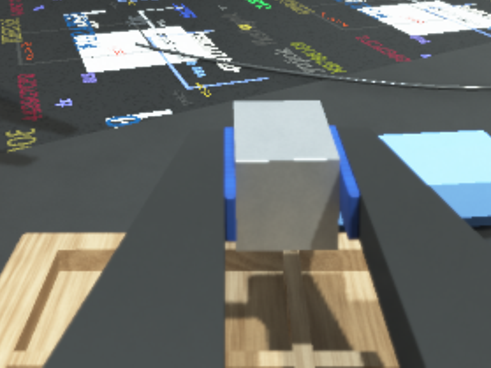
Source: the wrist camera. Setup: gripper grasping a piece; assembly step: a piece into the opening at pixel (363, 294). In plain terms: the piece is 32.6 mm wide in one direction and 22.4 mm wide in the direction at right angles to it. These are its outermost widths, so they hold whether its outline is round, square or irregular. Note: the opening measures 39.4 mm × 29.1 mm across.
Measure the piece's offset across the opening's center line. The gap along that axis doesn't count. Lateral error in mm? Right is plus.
-20.1 mm

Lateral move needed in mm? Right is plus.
20.1 mm

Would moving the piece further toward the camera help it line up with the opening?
No

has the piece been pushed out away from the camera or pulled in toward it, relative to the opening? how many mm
pulled in toward the camera, 4.9 mm

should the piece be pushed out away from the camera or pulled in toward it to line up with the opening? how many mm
pushed out away from the camera, 4.9 mm
